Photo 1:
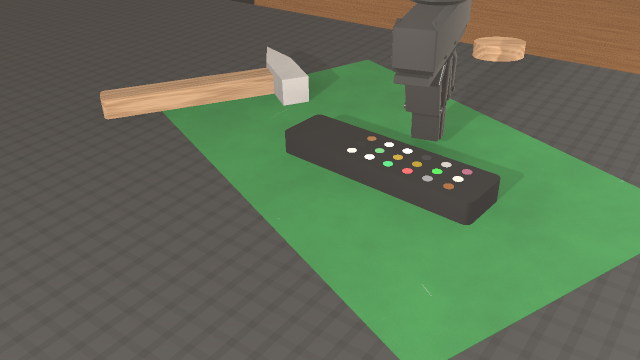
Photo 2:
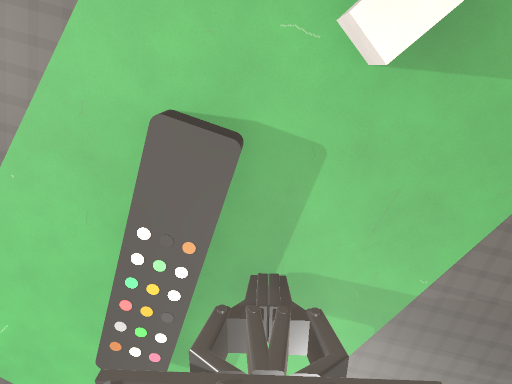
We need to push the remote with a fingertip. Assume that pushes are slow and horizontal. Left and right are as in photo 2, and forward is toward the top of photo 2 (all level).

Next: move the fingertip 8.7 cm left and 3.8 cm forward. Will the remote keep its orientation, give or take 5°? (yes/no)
no
